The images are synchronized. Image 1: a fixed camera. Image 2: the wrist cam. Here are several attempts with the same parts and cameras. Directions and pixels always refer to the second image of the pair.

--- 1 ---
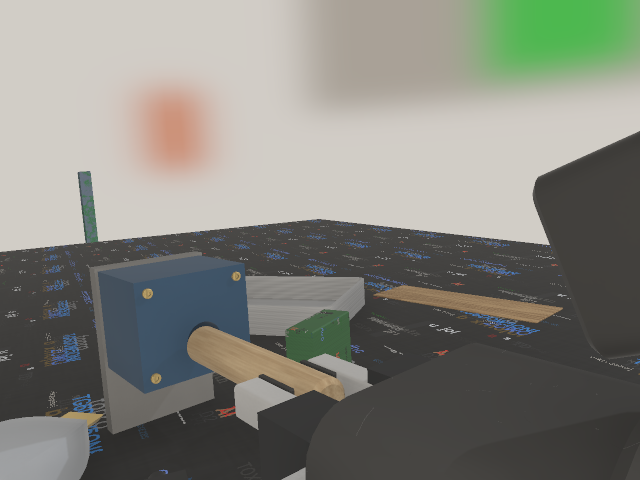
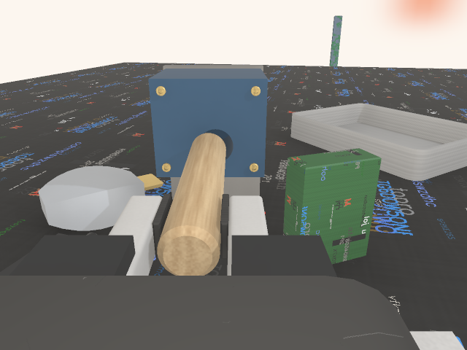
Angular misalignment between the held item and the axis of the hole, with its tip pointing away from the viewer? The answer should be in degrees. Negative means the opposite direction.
-1

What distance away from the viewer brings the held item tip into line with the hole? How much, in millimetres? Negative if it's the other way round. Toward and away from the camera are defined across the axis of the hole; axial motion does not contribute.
-0.7

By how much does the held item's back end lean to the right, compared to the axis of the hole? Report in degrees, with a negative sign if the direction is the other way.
0

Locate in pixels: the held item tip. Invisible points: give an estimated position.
[208, 148]

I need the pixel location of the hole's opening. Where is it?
[215, 146]

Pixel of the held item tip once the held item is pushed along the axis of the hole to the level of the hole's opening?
[209, 146]

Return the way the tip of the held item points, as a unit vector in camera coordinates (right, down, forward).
[0.00, -0.38, 0.92]

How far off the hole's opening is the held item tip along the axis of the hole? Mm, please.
3.3 mm

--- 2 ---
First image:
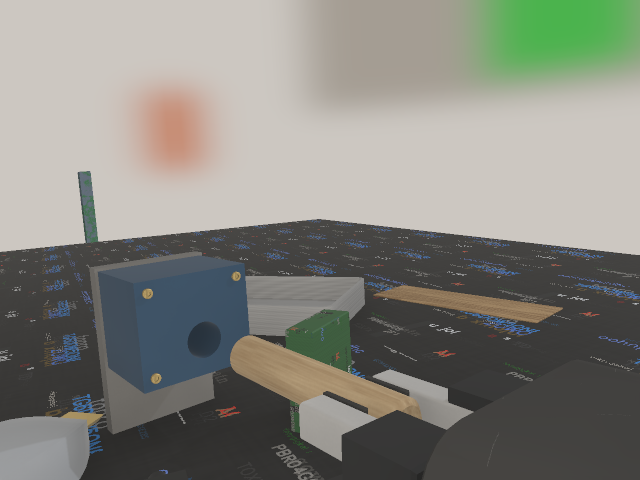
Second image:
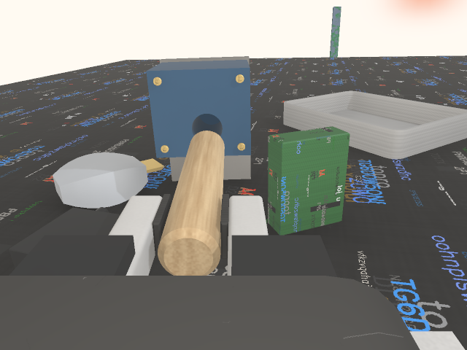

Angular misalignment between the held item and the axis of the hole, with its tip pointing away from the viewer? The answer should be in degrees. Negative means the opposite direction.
-1

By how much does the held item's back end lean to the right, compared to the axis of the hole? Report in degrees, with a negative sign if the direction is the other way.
1

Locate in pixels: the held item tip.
[207, 146]

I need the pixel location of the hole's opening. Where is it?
[207, 128]

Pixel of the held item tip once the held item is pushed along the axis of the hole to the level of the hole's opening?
[211, 128]

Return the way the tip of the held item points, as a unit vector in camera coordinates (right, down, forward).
[-0.01, -0.40, 0.92]

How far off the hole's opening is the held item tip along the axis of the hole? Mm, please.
31.5 mm

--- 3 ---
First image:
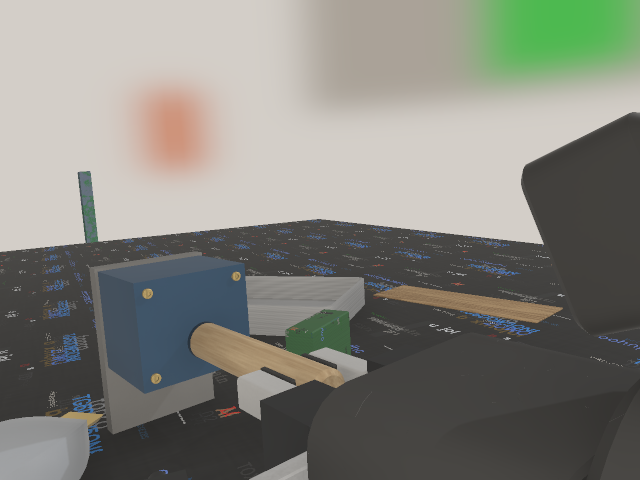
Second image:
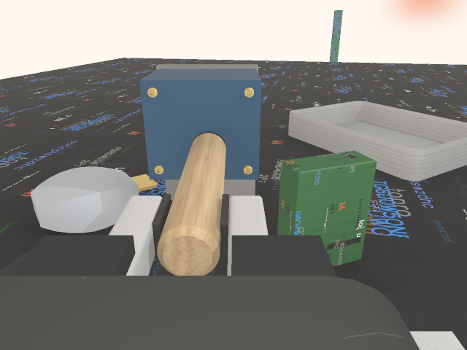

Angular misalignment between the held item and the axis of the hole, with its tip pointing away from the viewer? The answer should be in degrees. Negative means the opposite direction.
0

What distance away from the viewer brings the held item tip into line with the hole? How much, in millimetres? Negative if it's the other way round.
0.0

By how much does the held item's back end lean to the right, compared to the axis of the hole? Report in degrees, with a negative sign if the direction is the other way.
0

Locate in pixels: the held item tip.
[208, 148]

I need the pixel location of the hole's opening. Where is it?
[208, 148]

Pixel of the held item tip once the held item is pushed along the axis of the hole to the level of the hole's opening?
[208, 148]

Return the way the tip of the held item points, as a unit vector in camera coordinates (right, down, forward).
[0.00, -0.38, 0.92]

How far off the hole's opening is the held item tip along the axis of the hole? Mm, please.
0.1 mm

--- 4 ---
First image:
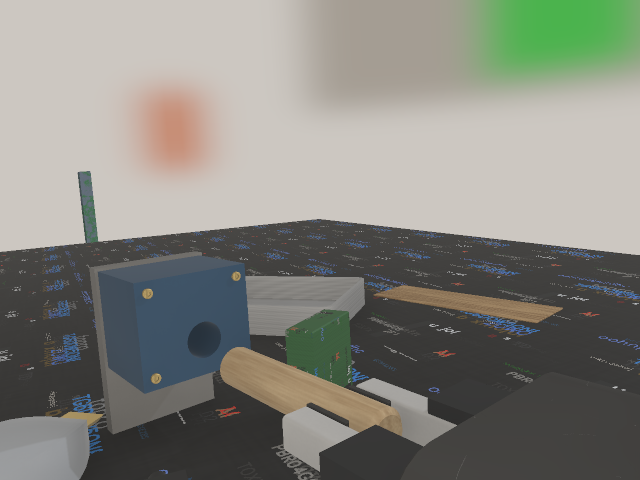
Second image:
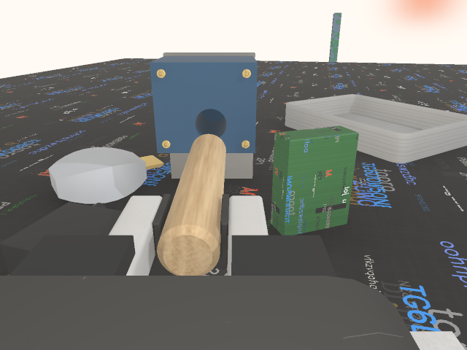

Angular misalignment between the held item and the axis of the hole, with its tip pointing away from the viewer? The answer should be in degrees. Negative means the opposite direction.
0

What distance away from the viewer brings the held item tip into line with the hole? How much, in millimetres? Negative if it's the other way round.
-5.7

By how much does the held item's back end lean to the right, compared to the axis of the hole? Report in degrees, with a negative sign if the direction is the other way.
0

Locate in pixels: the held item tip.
[208, 149]

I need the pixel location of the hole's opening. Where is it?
[210, 124]

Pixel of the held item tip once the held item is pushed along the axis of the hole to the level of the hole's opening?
[211, 134]

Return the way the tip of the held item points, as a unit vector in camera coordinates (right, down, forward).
[0.00, -0.38, 0.93]

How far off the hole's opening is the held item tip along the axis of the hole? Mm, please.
25.6 mm
